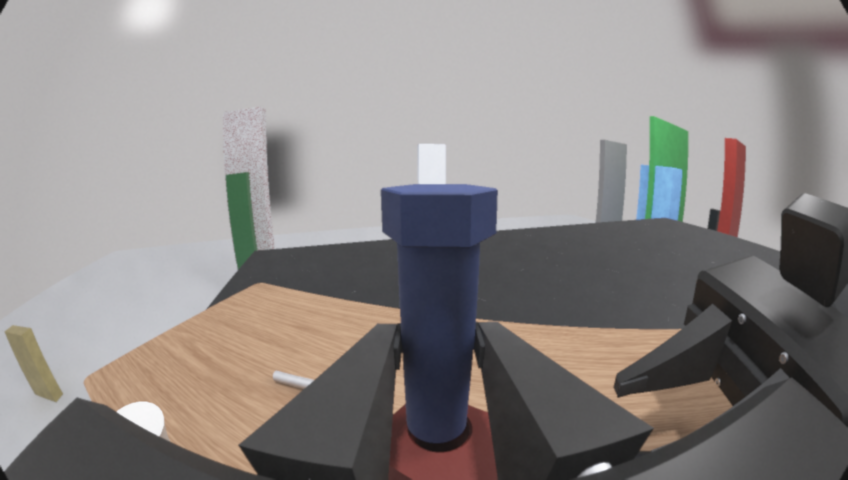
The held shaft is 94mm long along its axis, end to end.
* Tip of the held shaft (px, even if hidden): (436, 423)
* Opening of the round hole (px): (439, 427)
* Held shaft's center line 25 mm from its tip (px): (437, 380)
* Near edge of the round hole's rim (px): (439, 451)
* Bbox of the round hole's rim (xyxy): [410, 407, 469, 450]
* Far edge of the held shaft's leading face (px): (437, 406)
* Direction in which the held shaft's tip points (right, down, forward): [0.01, 0.97, 0.26]
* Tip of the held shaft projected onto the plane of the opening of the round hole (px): (436, 427)
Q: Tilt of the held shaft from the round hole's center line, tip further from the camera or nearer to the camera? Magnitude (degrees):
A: 0.0 deg
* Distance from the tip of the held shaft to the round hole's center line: 1.6 mm
